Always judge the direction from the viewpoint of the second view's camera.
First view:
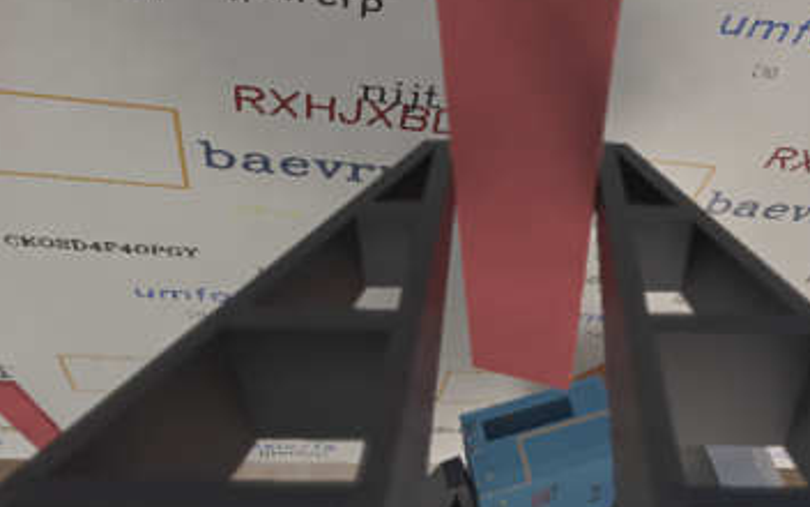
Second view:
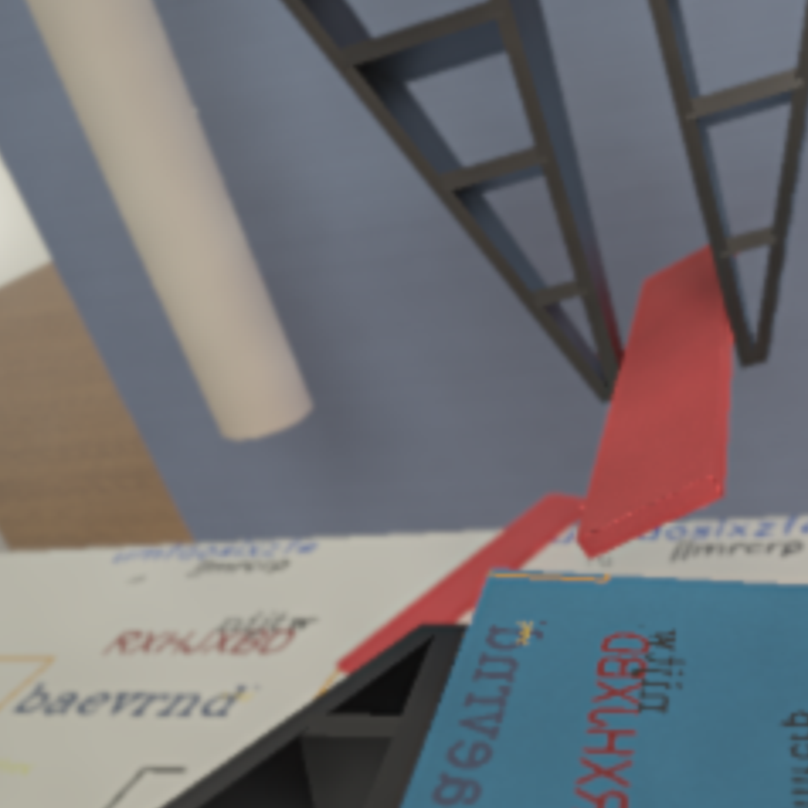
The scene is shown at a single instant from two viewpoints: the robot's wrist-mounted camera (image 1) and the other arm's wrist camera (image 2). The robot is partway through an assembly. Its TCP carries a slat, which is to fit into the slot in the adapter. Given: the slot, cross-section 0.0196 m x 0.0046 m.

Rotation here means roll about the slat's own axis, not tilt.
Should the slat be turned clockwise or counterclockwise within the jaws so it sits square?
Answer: Clockwise

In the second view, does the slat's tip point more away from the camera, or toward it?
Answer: Toward

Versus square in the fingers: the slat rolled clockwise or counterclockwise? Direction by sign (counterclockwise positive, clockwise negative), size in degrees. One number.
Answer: 14
